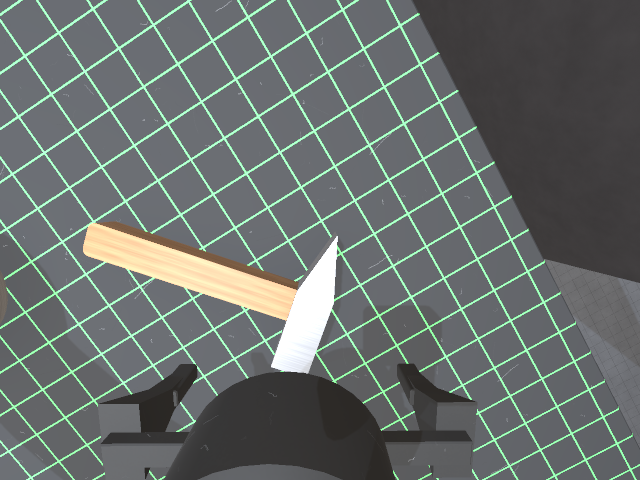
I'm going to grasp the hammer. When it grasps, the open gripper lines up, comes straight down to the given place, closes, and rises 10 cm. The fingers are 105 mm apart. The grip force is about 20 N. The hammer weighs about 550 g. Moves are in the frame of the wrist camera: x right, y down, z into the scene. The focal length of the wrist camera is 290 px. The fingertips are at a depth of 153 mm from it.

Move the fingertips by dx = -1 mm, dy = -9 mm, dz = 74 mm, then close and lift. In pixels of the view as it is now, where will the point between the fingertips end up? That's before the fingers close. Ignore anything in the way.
(304, 315)

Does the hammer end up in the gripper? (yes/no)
yes
